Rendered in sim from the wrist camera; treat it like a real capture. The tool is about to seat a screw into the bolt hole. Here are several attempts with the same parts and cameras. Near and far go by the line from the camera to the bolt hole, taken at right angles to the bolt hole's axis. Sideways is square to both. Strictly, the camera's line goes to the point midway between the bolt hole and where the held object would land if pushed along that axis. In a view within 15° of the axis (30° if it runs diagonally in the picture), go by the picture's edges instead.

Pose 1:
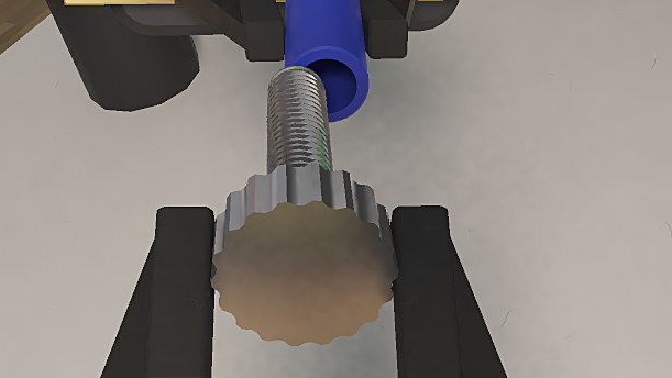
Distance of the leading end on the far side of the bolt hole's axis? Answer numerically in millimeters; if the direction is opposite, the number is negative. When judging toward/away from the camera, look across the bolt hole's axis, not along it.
-0.4
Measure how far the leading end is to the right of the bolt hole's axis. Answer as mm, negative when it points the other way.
-5.2
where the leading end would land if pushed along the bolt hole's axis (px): [296, 85]

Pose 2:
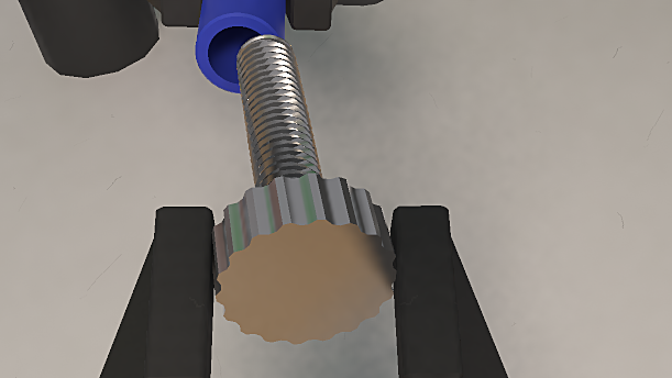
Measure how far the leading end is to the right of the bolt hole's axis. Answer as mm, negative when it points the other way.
4.3
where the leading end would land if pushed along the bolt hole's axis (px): [265, 56]

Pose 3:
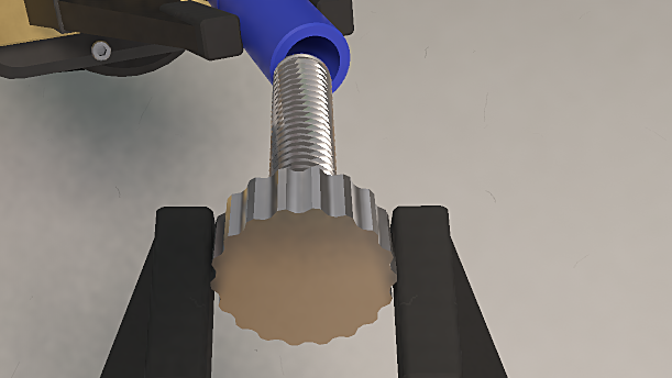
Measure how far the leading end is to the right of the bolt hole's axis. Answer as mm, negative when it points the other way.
-2.6
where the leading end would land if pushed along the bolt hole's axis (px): [296, 72]

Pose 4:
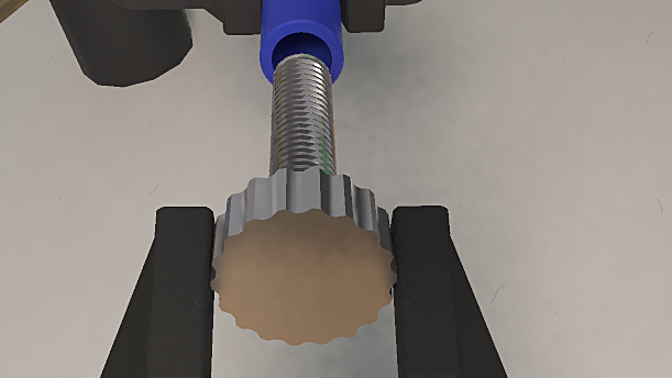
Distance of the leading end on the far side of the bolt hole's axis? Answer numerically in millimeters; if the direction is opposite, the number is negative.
0.0
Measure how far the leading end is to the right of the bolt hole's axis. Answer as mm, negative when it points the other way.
0.0
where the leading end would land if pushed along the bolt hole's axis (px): [301, 60]

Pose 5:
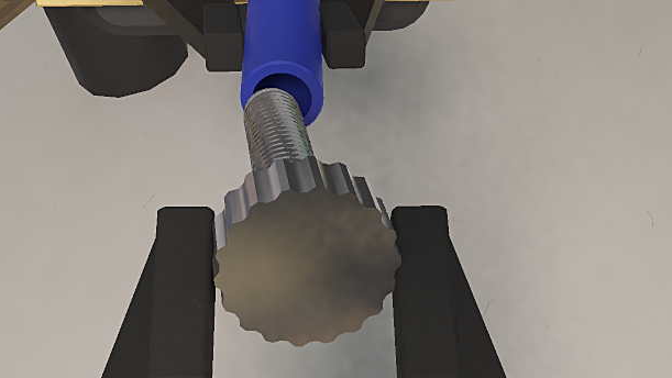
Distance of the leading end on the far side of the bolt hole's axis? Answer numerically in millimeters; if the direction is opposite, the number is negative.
0.2
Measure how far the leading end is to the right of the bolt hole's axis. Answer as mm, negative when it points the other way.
-1.7
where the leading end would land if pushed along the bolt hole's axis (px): [272, 99]

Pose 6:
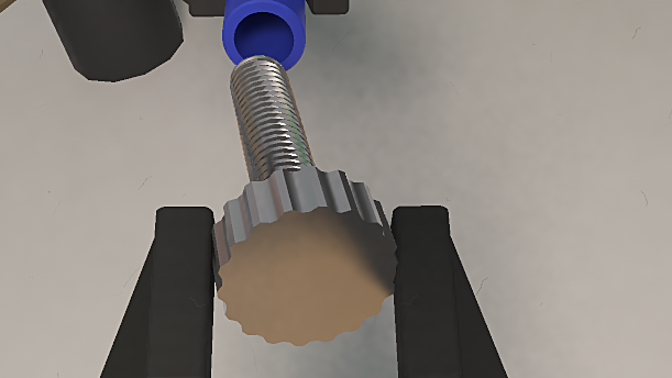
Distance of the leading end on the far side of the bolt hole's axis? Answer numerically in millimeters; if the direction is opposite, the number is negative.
1.5
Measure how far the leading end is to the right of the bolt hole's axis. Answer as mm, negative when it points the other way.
-0.6
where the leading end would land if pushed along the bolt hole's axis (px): [260, 47]

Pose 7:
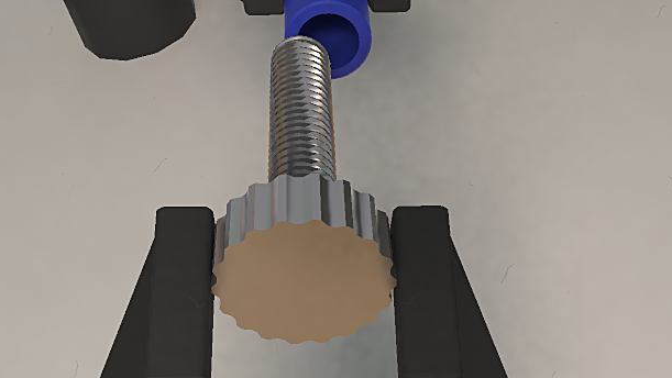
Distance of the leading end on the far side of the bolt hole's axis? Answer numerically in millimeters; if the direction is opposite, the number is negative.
1.3
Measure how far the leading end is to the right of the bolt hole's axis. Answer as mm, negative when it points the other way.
-4.7
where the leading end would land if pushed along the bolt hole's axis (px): [300, 50]
